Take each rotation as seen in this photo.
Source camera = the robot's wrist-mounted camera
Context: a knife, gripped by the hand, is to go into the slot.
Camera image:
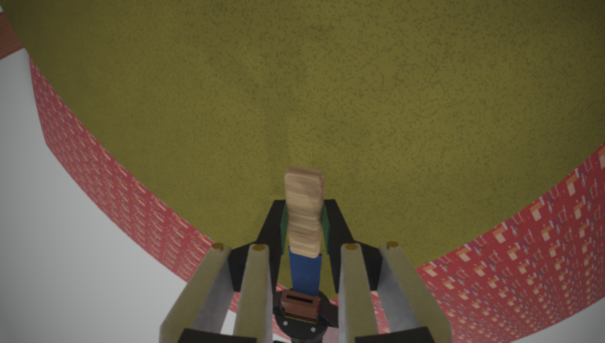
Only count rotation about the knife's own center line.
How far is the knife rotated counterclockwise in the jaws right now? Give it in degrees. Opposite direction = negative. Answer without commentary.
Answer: -18
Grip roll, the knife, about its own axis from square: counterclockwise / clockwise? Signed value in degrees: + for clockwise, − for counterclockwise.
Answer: +18
